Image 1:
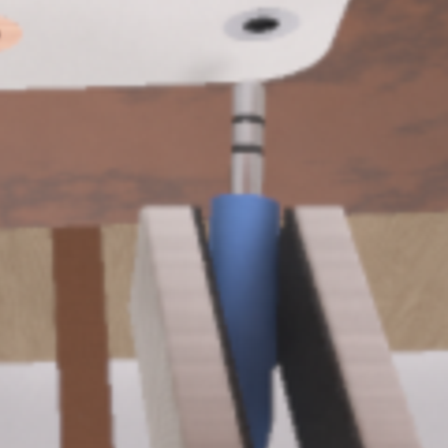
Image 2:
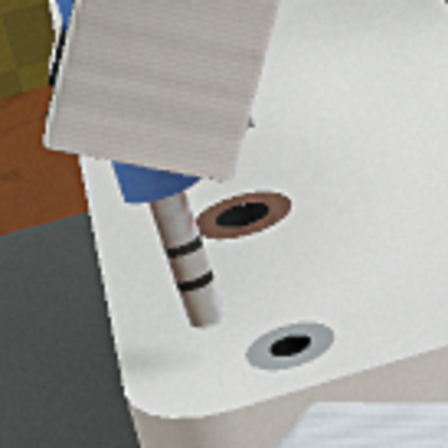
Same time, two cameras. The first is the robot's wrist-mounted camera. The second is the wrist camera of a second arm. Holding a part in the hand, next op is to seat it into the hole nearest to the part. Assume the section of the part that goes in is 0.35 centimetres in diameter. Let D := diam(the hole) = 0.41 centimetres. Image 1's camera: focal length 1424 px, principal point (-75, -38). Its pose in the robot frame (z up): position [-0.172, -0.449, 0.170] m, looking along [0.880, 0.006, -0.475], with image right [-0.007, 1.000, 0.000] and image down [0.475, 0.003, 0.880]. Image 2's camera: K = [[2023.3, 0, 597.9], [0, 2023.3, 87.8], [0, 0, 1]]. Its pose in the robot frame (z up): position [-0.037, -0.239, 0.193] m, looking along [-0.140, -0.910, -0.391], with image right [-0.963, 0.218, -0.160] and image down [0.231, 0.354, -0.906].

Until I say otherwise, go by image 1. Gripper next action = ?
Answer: Swing the part's back end 8 degrees right, pivoting on its leading end. Move the part 2 mm right and 6 mm towards the camera. Then slide it straight in.
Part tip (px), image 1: (249, 84)
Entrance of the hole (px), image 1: (261, 24)
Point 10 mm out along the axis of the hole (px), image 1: (271, 108)
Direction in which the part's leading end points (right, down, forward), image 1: [0.13, -0.90, 0.41]
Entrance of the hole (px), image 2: (290, 346)
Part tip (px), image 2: (209, 323)
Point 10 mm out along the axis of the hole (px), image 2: (266, 254)
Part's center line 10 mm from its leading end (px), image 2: (176, 227)
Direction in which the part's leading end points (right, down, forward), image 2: [0.25, 0.93, 0.28]
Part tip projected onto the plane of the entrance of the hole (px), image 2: (220, 362)
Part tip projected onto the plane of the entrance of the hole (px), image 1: (245, 50)
